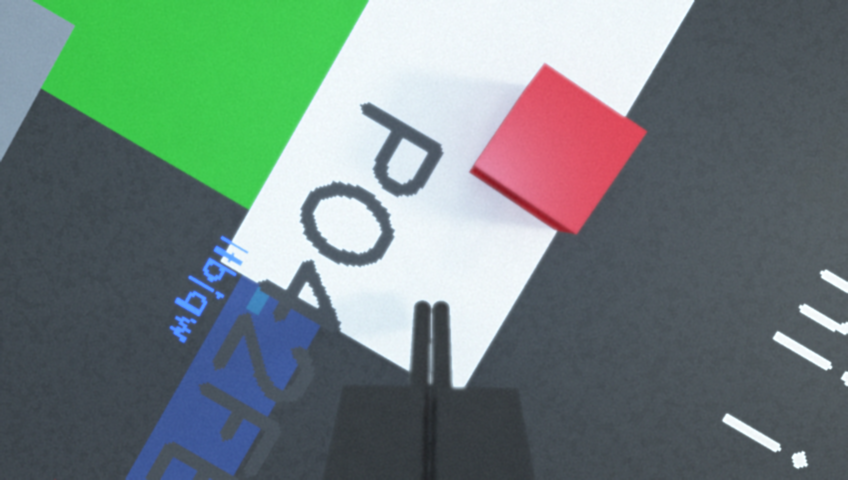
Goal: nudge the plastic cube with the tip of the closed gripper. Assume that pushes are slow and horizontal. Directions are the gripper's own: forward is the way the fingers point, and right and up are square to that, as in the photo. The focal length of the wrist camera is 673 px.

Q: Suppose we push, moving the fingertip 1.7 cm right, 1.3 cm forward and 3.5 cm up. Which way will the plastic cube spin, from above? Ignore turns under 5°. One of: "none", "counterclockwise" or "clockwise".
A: clockwise

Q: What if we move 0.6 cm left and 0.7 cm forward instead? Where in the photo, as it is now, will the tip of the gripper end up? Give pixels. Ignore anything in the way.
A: (407, 302)

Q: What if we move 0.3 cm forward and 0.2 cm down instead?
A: (431, 317)

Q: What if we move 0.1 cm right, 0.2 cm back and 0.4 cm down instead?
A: (433, 334)
